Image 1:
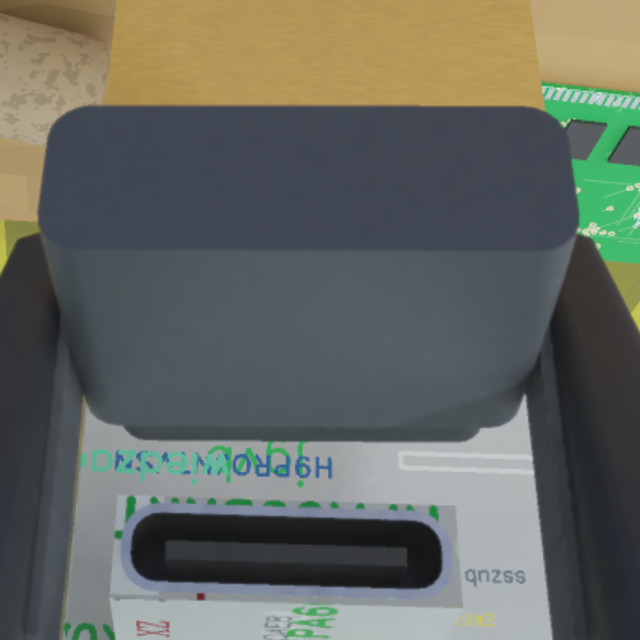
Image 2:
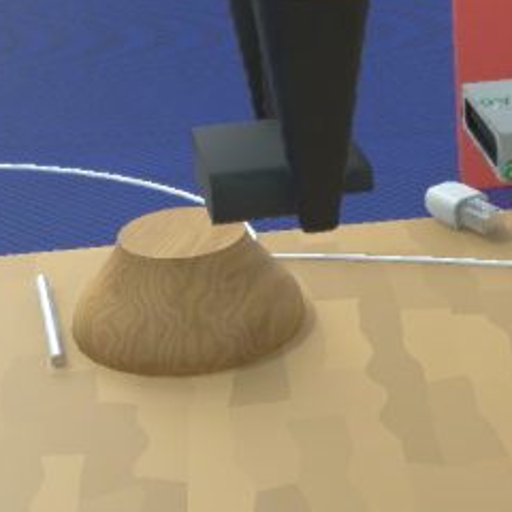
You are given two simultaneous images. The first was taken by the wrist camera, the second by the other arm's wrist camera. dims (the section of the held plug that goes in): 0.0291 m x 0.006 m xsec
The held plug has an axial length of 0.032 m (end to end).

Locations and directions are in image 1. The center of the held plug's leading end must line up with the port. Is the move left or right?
right
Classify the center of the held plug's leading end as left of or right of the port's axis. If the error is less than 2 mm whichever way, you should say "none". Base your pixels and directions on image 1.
none
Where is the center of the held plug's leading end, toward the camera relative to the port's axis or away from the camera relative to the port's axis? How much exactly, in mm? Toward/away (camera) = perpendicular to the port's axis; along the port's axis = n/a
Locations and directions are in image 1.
away, 2 mm
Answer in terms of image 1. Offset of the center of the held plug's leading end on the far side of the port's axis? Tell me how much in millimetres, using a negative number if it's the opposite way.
2
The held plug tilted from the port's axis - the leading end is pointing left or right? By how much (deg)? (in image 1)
right, 4°
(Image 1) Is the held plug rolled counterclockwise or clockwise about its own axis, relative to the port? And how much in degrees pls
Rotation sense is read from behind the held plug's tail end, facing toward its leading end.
0°
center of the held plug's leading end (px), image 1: [301, 408]
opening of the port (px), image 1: [287, 550]
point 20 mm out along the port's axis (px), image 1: [302, 468]
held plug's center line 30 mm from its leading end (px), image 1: [306, 198]
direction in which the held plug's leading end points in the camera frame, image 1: [0.02, 0.57, 0.82]
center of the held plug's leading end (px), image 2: [357, 155]
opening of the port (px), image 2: [480, 130]
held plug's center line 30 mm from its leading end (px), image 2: [213, 173]
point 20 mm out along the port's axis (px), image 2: [385, 140]
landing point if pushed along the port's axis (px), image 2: [481, 143]
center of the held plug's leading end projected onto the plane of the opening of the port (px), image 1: [281, 524]
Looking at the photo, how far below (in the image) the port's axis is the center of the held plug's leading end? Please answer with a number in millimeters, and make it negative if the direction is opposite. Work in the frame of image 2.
3
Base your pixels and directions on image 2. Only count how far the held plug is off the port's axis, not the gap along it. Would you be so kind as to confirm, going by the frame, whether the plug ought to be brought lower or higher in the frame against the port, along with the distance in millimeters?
Higher, 3 mm
